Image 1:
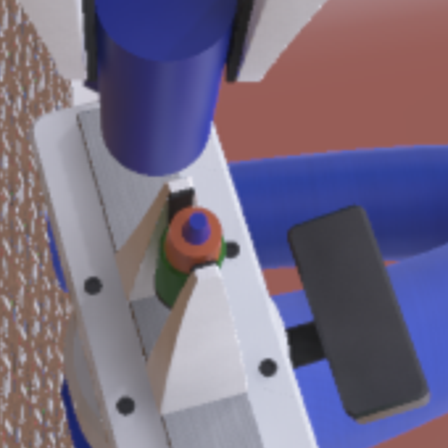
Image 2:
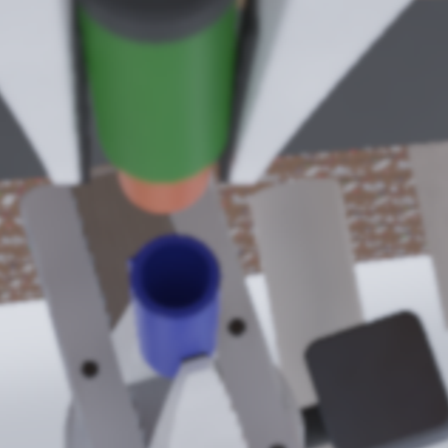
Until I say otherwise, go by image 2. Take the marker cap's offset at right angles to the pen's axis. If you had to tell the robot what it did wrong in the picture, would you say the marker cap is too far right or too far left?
I'd say it's too far right.
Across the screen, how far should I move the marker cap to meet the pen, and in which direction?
1.1 mm to the left
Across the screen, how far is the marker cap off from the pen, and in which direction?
1.1 mm to the right
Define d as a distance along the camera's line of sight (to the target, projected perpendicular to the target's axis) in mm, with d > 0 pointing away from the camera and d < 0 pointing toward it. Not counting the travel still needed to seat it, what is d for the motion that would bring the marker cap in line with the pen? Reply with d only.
-10.7
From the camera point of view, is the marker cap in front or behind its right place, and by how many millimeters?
Behind, 10.7 mm
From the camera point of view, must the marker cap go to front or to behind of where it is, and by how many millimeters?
To front, 10.7 mm
